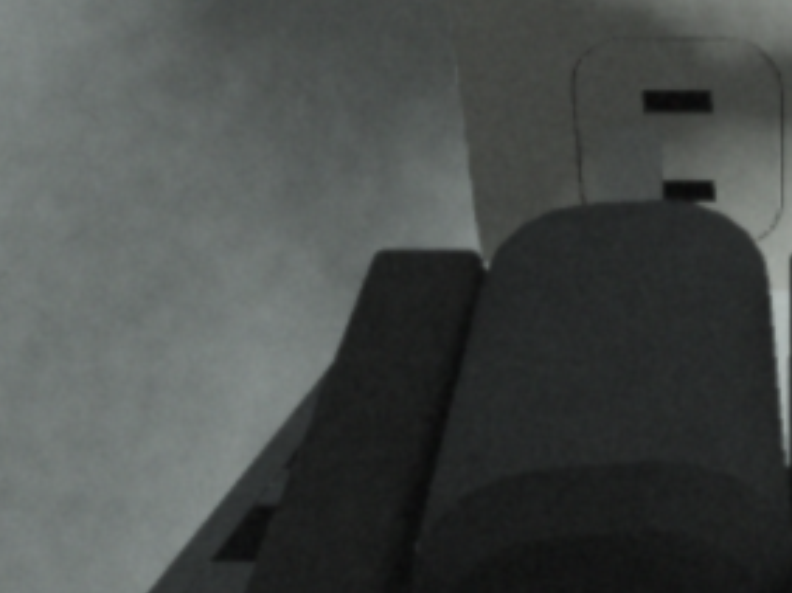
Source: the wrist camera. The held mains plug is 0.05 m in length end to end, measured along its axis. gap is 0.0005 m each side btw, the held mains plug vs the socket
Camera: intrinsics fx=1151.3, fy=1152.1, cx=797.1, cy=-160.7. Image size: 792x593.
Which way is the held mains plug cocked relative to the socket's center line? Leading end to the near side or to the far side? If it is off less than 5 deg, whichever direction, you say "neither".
neither
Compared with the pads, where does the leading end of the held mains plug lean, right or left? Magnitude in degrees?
4.9 deg left
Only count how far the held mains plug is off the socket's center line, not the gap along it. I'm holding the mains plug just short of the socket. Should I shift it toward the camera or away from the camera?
I should shift it away from the camera.
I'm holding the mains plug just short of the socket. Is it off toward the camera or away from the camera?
It's off toward the camera.
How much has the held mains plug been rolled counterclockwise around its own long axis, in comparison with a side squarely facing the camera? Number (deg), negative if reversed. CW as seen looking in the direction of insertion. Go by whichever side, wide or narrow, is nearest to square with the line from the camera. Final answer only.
+6.4
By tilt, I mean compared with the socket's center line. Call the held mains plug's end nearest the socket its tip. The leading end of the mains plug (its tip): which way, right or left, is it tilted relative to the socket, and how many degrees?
Left, 4.2°
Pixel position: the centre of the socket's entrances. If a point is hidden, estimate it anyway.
(679, 147)
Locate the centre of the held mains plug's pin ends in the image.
(637, 180)
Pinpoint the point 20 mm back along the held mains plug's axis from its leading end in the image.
(628, 310)
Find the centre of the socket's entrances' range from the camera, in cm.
14.1 cm
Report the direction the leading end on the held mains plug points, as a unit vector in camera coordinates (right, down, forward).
[-0.09, -0.33, 0.94]
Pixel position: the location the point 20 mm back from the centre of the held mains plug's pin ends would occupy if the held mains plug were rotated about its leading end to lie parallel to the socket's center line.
(610, 320)
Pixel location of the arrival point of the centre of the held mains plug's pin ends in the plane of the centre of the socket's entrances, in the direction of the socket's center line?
(648, 126)
